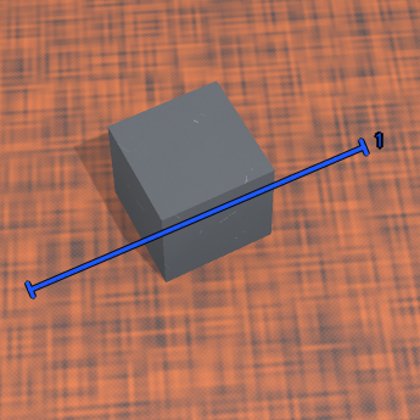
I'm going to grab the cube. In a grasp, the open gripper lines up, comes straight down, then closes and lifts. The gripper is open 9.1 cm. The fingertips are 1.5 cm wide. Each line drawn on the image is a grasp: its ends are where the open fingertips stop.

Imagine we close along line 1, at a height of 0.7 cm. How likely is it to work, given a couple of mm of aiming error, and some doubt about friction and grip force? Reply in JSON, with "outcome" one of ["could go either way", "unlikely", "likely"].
{"outcome": "likely"}
